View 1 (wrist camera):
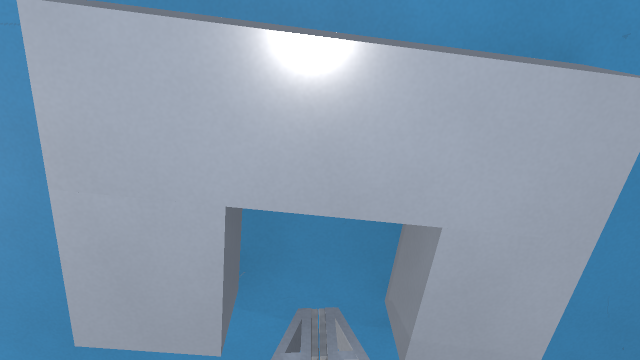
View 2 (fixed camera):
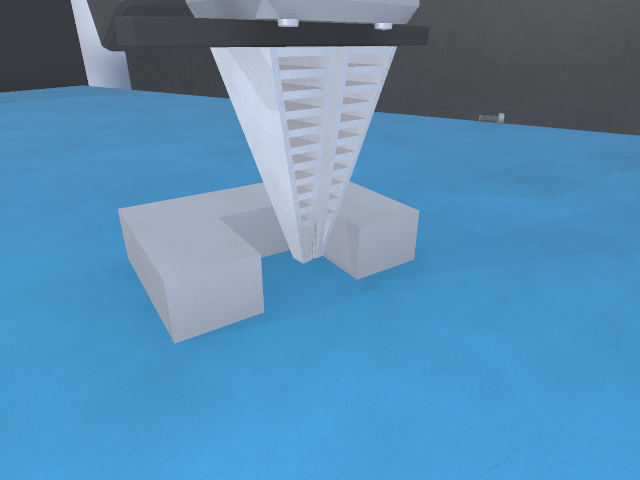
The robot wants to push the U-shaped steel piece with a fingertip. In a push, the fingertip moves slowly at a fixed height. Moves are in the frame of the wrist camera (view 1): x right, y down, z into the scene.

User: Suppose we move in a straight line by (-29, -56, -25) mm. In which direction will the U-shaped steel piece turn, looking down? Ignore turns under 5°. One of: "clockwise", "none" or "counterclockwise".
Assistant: clockwise
